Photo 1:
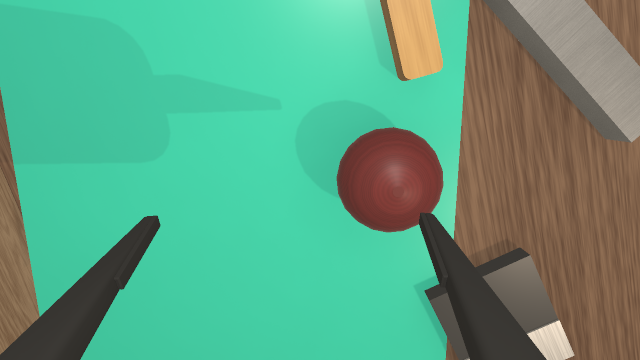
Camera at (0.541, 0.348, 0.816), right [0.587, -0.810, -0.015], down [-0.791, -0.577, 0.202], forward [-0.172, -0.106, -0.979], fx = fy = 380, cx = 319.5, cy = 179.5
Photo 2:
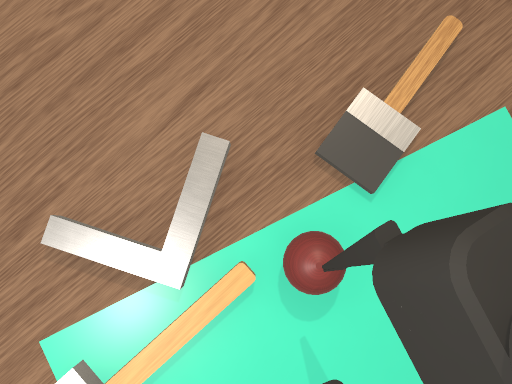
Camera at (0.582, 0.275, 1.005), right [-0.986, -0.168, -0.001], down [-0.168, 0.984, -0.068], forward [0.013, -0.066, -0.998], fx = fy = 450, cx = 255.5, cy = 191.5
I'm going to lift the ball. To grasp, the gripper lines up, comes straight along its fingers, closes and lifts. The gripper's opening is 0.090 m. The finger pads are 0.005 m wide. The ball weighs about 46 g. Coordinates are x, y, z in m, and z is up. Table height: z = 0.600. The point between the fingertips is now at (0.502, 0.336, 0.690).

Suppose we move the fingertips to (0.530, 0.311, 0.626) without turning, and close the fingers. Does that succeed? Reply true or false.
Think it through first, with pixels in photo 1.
Open fingertips: (282, 165) and (461, 163)
Their height above the table: 0.026 m
Way in: clear.
The fingers overlap it by 0.028 m from their tips.
Width at the pads: 0.050 m
Once gripped, the pads press on it about 10° from head-on.
Weight: about 46 g
Center of mass: (388, 179)
The pads can hold that.
Answer: true

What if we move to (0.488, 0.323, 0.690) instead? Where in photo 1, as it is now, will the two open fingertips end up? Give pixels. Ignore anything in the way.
(169, 269) and (422, 267)

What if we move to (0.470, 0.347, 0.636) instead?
(155, 222) and (335, 221)

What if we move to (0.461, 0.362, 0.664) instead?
(84, 240) and (295, 238)

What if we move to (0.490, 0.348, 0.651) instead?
(160, 197) and (360, 195)
